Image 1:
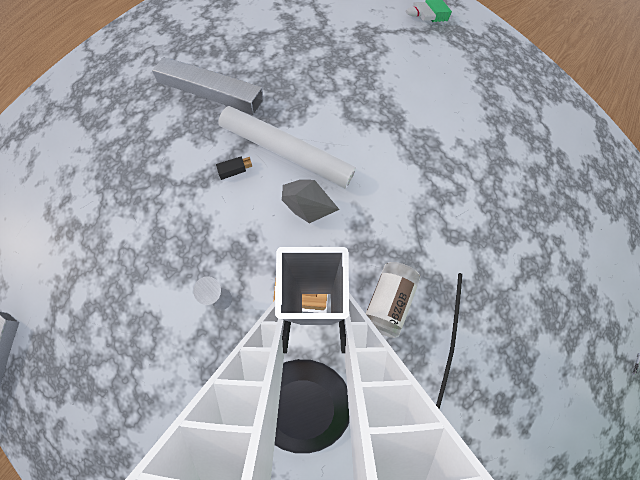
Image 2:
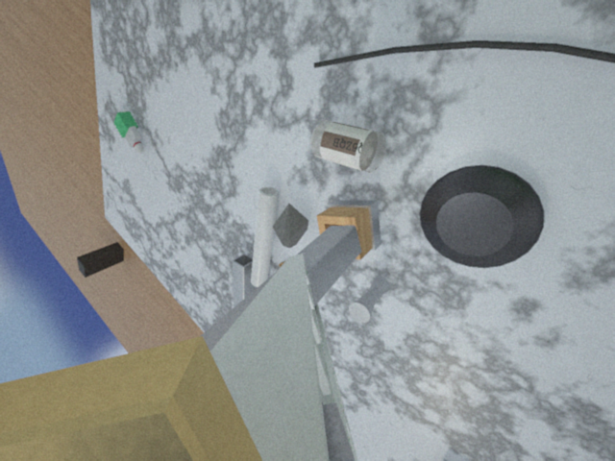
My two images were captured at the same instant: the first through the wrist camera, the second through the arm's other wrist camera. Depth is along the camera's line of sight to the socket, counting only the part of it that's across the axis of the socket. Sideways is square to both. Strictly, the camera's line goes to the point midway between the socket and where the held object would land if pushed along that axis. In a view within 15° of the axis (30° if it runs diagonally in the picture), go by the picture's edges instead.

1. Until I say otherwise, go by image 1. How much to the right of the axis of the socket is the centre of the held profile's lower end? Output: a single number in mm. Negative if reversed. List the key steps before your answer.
Tip at (316, 308), socket at (302, 278)
Gap along the axis ≈ 22.5 mm
Pushed straight in, it lands at (314, 311)
Its miss has a component of 12.9 px to the right
Scale that way ≈ 1.55 px/mm
Offset = 12.9 / 1.55 = 8.3 mm
Answer: 8.3
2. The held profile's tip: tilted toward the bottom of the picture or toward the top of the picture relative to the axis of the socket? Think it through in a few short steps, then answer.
Tip at (316, 308)
50 mm back along its center line: (315, 301)
If it were straight, that would be at (321, 297)
The difference has a component of 3.3 px toward the bottom of the picture
At about 2.22 px/mm, that's 3.3 / 2.22 = 1.5 mm
Its tail end leans asin(1.5 / 50) = 2° that way, so its tip points toward the top of the picture
Answer: up
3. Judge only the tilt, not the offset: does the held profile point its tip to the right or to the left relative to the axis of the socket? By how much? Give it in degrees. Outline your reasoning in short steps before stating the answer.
Tip at (316, 308)
50 mm back along its center line: (315, 301)
If it were straight, that would be at (321, 297)
The difference has a component of 6.1 px to the left
At about 2.24 px/mm, that's 6.1 / 2.24 = 2.7 mm
Its tail end leans asin(2.7 / 50) = 3° that way, so its tip points to the right
Answer: right, 3°
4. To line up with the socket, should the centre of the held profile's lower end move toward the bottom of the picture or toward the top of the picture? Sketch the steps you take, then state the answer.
Tip at (316, 308), socket at (302, 278)
Gap along the axis ≈ 22.5 mm
Pushed straight in, it lands at (314, 311)
Its miss has a component of 32.2 px toward the bottom of the picture
Scale that way ≈ 1.53 px/mm
Offset = 32.2 / 1.53 = 21.0 mm
Answer: up
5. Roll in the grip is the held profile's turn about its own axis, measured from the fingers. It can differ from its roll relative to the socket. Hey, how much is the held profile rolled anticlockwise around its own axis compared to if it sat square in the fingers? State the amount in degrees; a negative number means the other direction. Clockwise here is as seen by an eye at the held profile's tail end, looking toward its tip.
0
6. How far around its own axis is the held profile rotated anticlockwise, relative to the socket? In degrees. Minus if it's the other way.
5
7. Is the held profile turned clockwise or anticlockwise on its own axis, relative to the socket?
anticlockwise
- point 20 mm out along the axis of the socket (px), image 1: (302, 273)
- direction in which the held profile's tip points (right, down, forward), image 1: [0.00, 0.25, 0.97]
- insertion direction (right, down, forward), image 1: [-0.05, 0.28, 0.96]
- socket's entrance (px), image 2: (337, 237)
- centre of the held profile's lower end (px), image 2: (345, 239)
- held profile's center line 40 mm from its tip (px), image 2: (313, 270)
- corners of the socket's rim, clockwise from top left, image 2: (324, 223), (348, 225), (351, 251), (328, 248)
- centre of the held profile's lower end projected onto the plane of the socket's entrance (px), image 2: (360, 227)
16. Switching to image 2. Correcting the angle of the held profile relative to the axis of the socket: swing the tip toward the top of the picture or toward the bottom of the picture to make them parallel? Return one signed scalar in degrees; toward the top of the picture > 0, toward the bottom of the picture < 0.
-4
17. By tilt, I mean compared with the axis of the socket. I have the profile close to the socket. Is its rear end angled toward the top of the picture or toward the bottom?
Bottom
